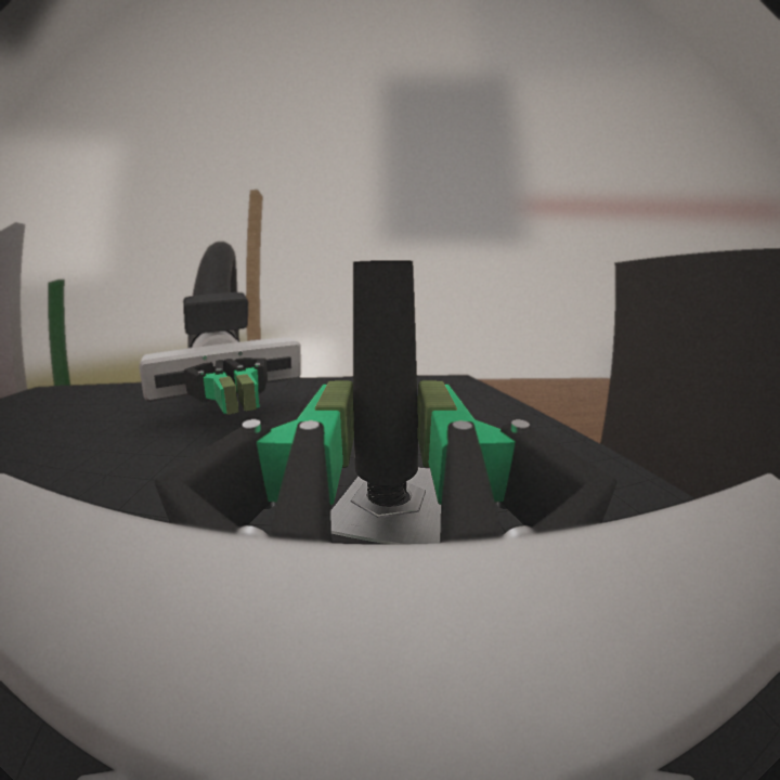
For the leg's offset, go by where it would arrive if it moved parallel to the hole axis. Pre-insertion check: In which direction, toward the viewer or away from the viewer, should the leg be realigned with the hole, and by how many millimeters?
Away from the viewer, 2 mm

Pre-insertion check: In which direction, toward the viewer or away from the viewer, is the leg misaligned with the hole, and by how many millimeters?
Toward the viewer, 2 mm

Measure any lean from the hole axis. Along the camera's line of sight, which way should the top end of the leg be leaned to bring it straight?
Away from the camera

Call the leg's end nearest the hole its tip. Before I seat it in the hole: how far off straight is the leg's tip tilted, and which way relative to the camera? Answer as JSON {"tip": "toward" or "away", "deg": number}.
{"tip": "away", "deg": 8}

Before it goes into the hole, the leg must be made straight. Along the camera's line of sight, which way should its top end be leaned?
Away from the camera

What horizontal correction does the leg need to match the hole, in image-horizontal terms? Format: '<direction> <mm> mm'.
right 1 mm
